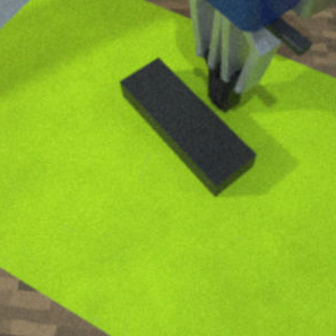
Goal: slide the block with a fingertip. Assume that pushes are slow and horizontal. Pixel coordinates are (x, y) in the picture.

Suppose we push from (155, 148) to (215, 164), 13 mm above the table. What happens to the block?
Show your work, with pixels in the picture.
In the picture, it goes mostly right.
The center of mass is at (185, 123).
The push's line passes below the center of mass.
Pushing right, below the center of mass, turns it counterclockwise.
Answer: It slides, and turns counterclockwise by about 15° (seen from above).
